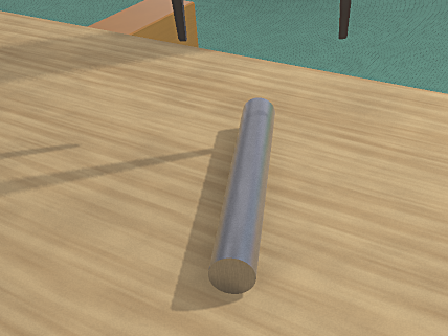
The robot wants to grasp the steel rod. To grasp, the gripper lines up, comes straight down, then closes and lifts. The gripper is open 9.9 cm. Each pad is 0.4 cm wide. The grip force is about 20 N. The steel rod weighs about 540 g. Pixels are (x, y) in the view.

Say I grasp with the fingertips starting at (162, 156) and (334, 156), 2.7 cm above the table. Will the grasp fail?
Yes
